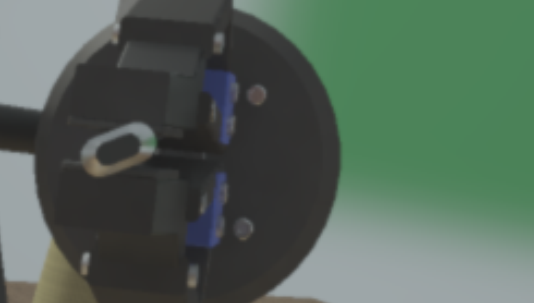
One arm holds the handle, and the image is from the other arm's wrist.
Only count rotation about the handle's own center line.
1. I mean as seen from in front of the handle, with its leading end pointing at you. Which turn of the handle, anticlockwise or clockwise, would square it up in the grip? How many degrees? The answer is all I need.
clockwise, 27 degrees
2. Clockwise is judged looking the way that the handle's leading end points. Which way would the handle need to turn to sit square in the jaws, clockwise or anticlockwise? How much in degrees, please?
anticlockwise, 27 degrees
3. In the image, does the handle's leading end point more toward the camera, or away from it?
toward
